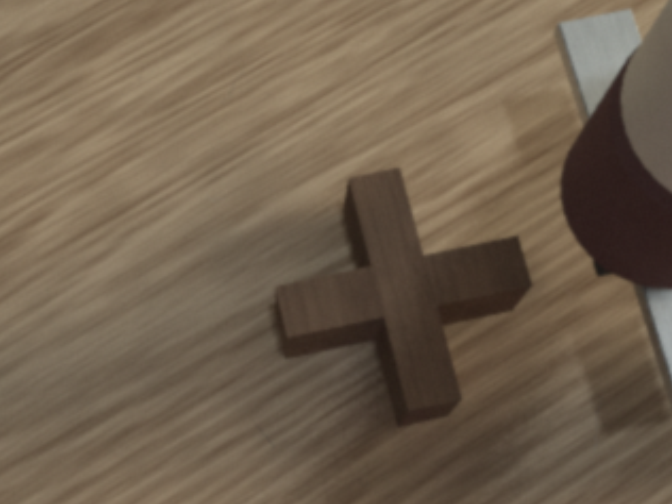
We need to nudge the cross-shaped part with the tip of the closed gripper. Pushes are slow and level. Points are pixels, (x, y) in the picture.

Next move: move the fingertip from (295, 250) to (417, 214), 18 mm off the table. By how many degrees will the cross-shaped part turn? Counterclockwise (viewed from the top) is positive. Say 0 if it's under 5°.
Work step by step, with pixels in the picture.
In the picture, it goes mostly right.
The center of mass is at (398, 299). Projected to the push's height, it's at (400, 295).
The push's line passes above the center of mass.
Pushing right, above the center of mass, turns it clockwise.
Answer: -30
